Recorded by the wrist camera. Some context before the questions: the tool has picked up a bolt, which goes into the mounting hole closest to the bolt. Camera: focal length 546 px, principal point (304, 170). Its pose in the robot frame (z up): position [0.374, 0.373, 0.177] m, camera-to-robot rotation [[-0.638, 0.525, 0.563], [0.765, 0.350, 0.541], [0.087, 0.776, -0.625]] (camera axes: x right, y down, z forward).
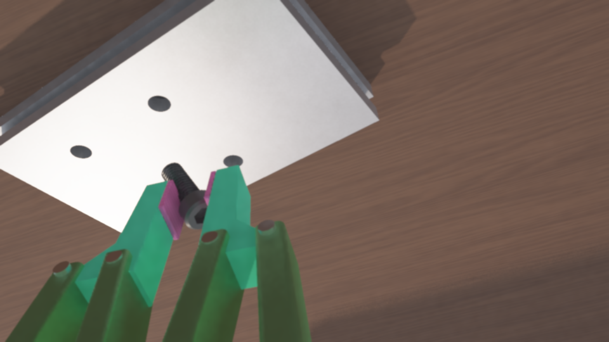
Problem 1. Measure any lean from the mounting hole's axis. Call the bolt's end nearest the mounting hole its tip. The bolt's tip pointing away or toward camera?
away

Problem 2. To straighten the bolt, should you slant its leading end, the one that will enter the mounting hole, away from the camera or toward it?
toward

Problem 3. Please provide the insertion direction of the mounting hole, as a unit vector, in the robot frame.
[0.00, 0.00, -1.00]

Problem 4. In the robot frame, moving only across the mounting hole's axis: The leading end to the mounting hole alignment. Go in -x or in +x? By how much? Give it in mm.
+x, 3 mm

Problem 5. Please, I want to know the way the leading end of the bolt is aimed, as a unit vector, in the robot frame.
[0.42, -0.27, -0.87]

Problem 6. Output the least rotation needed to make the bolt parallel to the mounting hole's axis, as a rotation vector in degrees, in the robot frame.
[16, 25, 0]

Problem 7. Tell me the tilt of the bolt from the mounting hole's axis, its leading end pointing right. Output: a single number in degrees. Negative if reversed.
-25.1

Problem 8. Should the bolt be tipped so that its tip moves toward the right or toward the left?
Its tip should move toward the right.

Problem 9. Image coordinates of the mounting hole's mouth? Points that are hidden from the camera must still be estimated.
(159, 103)

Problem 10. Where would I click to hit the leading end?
(171, 171)

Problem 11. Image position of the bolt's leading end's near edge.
(171, 162)

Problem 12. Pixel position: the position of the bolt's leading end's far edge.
(171, 179)

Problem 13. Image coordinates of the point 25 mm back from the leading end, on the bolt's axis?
(202, 213)

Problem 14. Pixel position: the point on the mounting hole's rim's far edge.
(158, 112)

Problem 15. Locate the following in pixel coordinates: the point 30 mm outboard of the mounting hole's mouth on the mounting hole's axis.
(152, 164)

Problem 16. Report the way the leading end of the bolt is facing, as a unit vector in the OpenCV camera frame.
[-0.55, -0.54, 0.63]

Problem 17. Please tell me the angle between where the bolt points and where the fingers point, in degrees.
34.2°

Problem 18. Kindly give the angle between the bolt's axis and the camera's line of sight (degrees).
42.0°

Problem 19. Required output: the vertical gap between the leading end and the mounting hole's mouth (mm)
33 mm

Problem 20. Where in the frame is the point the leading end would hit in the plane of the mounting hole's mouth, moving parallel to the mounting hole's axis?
(177, 105)
